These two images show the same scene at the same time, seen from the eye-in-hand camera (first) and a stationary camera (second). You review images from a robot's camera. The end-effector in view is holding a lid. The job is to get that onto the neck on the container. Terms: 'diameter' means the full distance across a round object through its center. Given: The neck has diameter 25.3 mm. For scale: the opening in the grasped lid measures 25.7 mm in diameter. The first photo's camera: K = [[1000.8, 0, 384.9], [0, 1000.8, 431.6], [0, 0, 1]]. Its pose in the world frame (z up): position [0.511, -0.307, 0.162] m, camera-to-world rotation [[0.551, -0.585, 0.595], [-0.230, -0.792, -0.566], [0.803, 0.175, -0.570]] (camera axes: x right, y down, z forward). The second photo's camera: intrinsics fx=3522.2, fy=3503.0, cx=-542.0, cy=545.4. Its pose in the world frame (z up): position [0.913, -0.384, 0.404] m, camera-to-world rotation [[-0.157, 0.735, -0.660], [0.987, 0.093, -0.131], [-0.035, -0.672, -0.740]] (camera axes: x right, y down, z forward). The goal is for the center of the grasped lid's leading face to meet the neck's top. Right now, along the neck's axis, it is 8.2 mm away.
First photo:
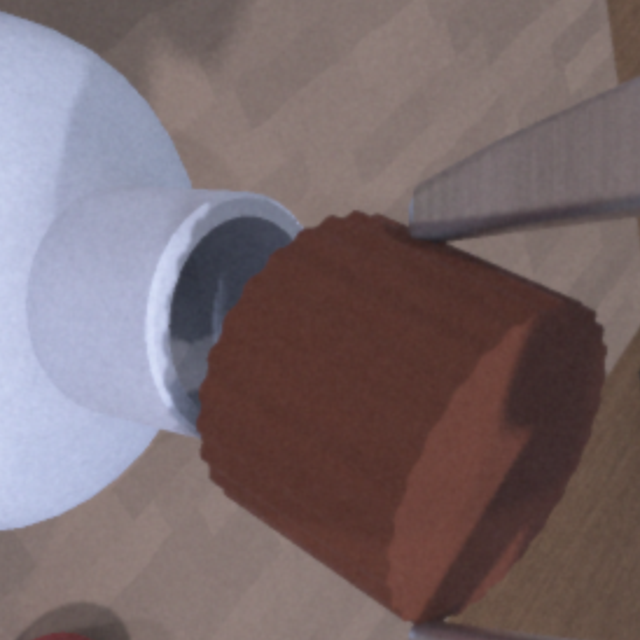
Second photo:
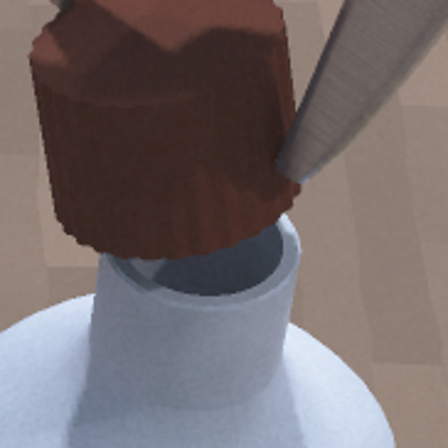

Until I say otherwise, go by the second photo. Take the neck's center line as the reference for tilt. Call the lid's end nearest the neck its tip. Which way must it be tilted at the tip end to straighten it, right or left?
left
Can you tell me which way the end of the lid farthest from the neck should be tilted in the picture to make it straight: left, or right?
Right
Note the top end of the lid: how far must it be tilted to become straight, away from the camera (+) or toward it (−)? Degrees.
-7°
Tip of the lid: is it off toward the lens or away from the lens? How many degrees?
Toward the lens, 7°
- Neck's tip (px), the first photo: x=247, y=321
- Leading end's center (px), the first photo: x=320, y=365
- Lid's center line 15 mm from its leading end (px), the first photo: x=439, y=432
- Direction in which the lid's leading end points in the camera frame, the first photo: [-0.75, -0.44, 0.50]
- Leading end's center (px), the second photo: x=177, y=190
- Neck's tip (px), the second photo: x=201, y=240
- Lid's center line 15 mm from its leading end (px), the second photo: x=163, y=91
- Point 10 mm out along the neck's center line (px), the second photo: x=211, y=183
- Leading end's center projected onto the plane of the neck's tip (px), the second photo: x=170, y=238
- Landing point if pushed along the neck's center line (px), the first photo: x=259, y=354
